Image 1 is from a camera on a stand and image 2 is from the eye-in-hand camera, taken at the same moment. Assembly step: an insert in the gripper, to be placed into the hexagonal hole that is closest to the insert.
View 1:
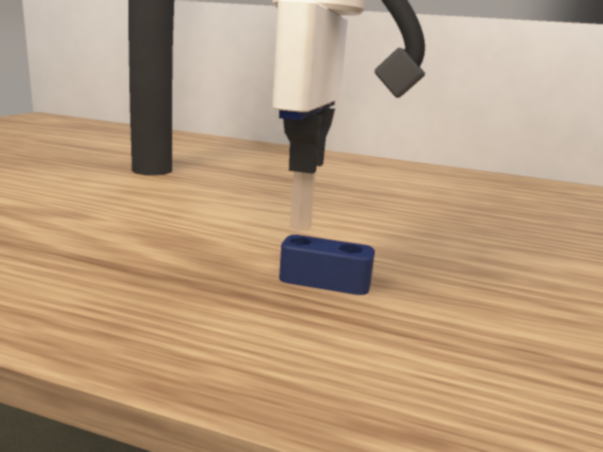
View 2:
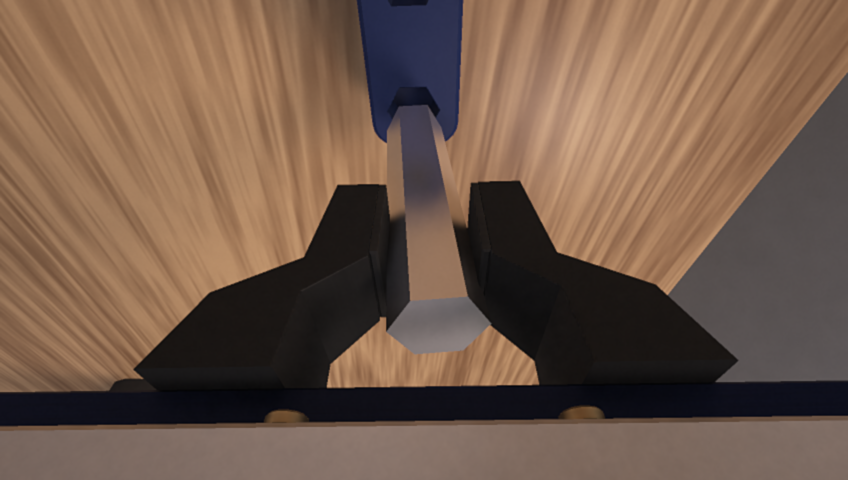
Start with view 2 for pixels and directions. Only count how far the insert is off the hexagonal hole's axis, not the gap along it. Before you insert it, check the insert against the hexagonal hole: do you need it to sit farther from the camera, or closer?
Closer
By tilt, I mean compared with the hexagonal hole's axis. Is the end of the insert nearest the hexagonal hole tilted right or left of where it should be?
left
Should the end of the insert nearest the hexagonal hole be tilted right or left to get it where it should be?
right
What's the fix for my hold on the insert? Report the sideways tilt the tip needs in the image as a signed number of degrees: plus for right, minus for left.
3.0°
